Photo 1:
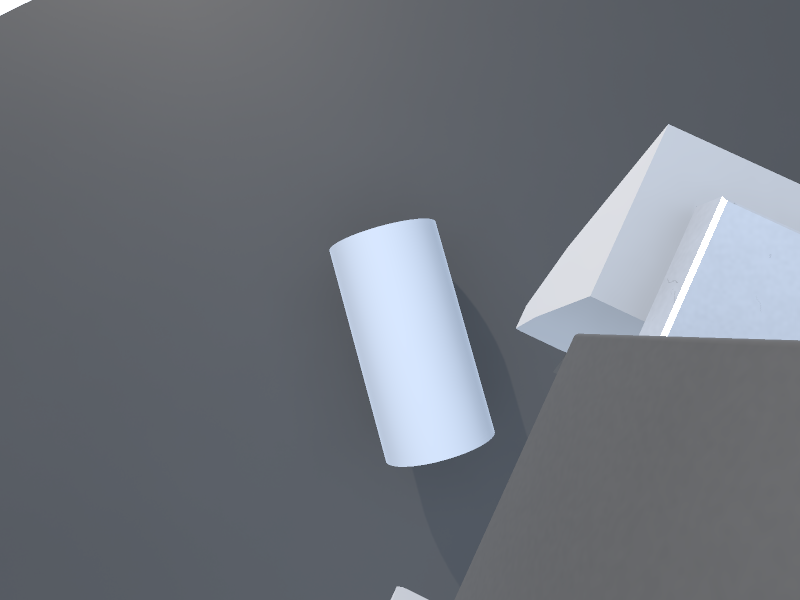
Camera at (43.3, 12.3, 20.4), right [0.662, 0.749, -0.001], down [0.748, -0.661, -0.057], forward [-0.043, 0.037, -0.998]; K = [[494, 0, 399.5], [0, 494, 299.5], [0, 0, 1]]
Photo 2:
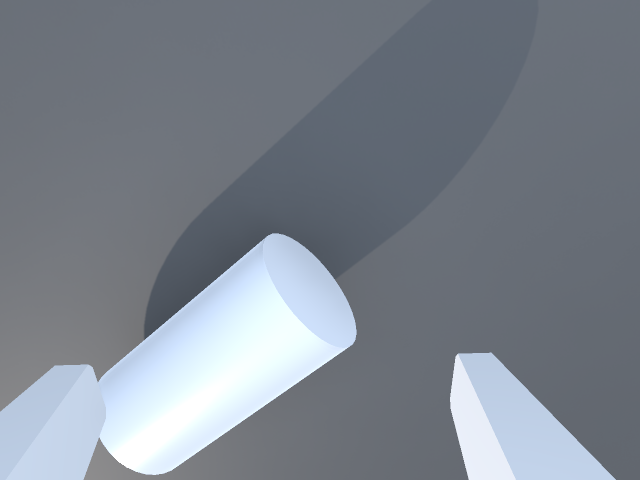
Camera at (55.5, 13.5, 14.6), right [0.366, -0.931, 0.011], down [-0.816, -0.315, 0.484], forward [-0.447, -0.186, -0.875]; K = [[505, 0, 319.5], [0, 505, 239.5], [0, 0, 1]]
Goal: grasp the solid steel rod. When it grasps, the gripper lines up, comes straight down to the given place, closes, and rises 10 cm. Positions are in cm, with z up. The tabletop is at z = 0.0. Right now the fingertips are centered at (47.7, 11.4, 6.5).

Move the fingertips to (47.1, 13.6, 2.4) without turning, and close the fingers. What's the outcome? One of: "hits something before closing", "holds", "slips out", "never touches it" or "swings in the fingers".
slips out

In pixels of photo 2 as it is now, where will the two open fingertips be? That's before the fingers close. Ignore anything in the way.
(71, 274) and (341, 266)

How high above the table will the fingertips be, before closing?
2.4 cm

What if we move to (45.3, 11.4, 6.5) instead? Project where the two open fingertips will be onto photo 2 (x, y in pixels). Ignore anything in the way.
(82, 455) and (405, 446)

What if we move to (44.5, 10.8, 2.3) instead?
(150, 364) and (391, 357)
